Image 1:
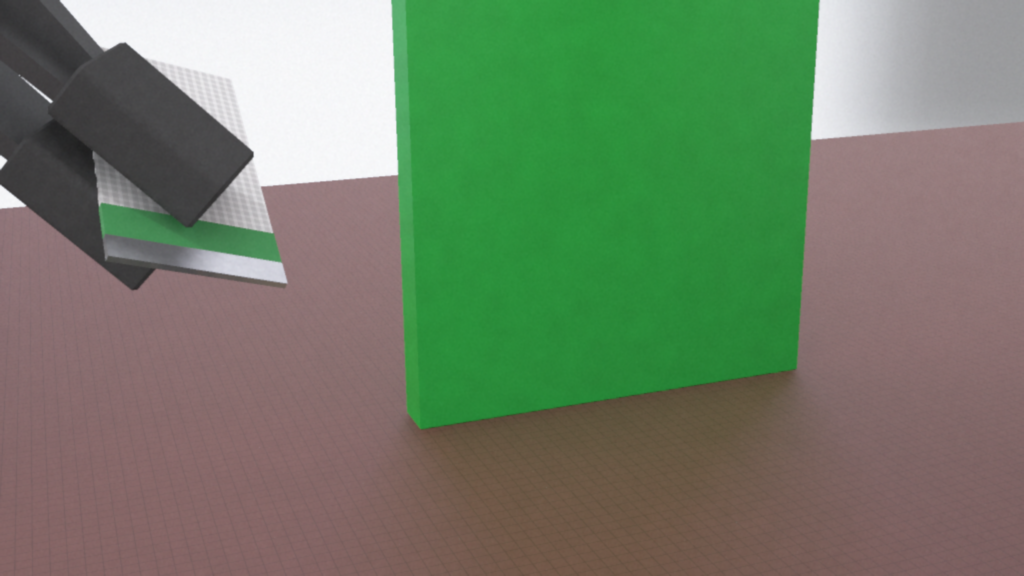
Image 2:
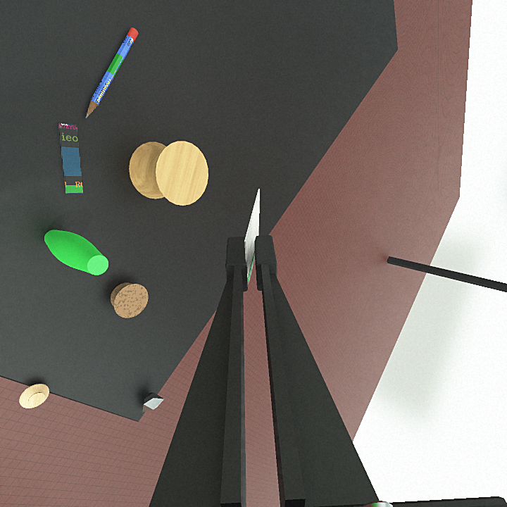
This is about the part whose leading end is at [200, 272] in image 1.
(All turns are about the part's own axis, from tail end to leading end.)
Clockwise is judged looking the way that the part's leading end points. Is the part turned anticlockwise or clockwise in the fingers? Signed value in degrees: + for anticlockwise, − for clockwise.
-16
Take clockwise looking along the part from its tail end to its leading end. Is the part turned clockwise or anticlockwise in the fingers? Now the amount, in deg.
Clockwise, 16°
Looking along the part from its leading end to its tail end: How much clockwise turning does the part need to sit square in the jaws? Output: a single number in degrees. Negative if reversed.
16
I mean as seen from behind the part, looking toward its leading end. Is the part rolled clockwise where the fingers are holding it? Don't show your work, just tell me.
Yes
